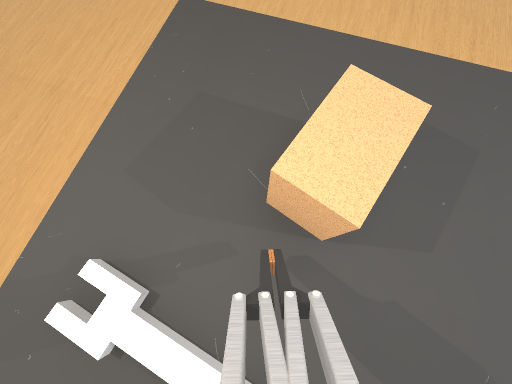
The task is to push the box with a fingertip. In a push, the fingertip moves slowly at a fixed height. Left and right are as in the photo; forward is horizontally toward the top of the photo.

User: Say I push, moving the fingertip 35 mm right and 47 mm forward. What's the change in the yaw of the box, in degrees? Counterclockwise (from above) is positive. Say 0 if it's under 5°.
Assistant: 0

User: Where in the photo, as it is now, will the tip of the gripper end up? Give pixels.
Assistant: [309, 198]

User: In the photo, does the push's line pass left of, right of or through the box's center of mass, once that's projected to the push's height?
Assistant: Through it
